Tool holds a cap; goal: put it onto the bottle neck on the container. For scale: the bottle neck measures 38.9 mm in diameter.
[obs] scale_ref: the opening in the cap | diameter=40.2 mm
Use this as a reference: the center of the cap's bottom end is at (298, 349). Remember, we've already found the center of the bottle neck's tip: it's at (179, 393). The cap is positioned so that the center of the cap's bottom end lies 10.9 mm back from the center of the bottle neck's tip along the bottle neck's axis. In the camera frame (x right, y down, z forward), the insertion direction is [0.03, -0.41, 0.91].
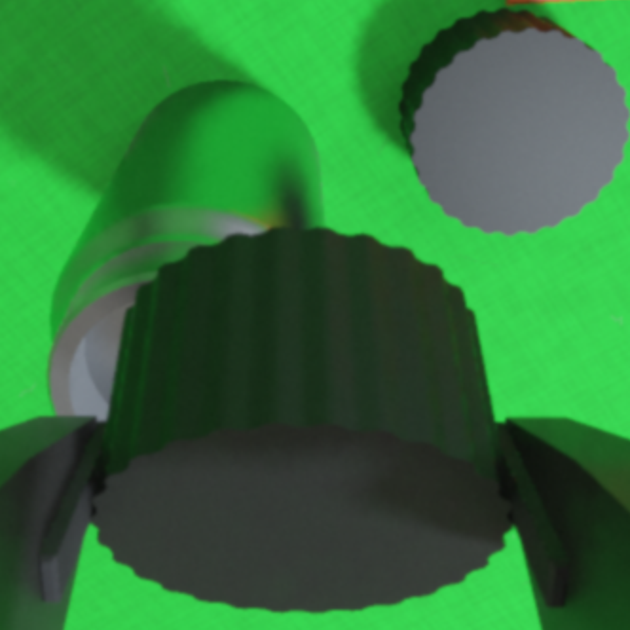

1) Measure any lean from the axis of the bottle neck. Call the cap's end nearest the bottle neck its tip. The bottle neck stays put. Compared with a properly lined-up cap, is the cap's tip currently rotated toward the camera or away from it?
The tip is rotated 21.8° toward the camera.
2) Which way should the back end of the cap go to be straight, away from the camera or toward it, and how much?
Toward the camera, 21.8 degrees.
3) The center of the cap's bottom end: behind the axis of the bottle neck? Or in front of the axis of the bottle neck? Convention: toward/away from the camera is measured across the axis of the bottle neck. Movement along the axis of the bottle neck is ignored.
in front
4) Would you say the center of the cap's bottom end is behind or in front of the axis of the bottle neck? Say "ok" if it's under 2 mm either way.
in front
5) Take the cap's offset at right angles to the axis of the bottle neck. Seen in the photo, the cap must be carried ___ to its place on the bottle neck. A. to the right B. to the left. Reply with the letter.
B
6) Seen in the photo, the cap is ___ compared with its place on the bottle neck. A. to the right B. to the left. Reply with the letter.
A
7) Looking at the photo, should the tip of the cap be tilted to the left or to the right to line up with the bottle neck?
To the right.
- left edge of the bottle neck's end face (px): (50, 379)
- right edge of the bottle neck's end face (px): (307, 407)
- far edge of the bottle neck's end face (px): (170, 494)
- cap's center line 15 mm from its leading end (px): (299, 457)
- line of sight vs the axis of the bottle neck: 35.3 degrees
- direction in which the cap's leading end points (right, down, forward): [0.02, -0.72, 0.70]
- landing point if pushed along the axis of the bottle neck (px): (297, 306)
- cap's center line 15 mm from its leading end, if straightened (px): (299, 422)
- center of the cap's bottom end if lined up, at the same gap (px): (169, 441)
